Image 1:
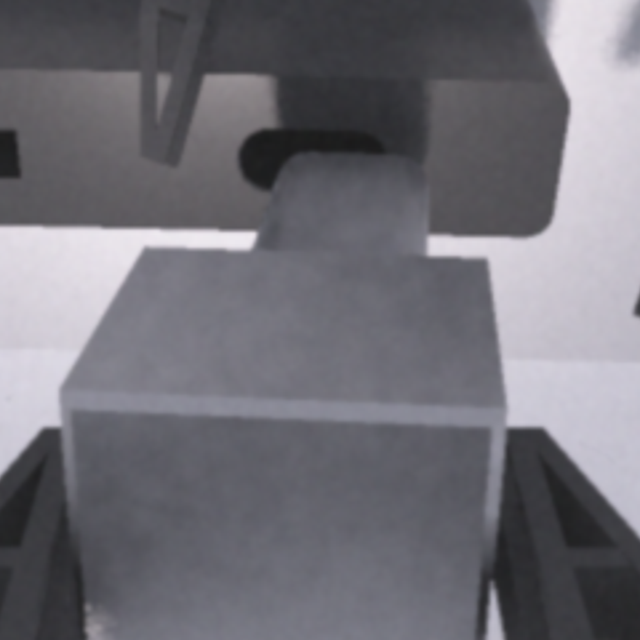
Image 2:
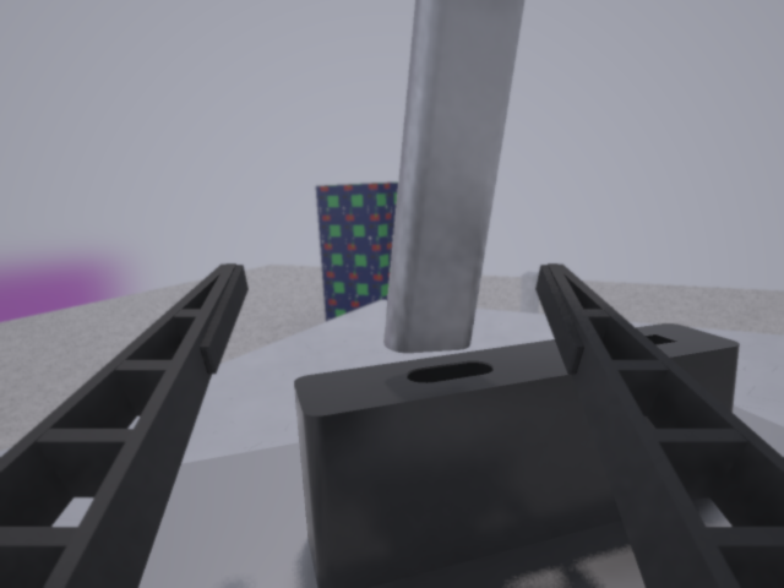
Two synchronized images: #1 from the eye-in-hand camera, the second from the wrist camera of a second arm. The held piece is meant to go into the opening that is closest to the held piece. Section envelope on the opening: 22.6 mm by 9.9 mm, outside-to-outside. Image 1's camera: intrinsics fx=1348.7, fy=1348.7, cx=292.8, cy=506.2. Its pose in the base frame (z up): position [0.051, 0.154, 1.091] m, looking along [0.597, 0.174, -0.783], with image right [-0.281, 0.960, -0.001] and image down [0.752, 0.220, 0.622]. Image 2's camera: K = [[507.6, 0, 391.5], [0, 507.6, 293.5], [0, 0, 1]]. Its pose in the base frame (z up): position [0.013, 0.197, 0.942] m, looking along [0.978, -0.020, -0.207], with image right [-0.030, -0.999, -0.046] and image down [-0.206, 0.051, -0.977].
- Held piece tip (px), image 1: x=352, y=186
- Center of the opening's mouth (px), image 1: x=312, y=161
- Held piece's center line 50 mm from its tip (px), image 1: x=331, y=300
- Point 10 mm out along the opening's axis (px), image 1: x=313, y=190
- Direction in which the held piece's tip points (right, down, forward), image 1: [0.09, -0.47, 0.88]
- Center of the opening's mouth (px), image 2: x=450, y=371
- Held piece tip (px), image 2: x=427, y=342
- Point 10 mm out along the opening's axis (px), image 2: x=449, y=333
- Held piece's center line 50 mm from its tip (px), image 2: x=454, y=130
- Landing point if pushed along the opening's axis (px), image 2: x=428, y=374
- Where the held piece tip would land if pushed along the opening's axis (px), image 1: x=350, y=162
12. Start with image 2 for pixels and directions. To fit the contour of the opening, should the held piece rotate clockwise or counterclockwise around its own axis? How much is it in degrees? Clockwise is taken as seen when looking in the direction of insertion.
Clockwise, 1°
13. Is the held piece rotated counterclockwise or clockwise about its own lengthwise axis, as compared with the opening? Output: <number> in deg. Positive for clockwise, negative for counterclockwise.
-1
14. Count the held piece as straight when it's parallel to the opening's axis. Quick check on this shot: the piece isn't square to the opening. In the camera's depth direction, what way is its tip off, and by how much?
Away from the camera, 7°
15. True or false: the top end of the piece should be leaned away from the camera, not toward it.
True
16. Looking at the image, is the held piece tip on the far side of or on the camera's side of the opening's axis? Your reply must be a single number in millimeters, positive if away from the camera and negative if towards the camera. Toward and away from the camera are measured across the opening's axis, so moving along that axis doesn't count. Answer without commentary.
-2
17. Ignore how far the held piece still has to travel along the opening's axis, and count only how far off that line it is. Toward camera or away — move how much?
2 mm away from the camera.
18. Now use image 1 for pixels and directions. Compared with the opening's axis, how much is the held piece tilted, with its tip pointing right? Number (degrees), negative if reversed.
+4
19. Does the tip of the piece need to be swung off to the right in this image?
No.
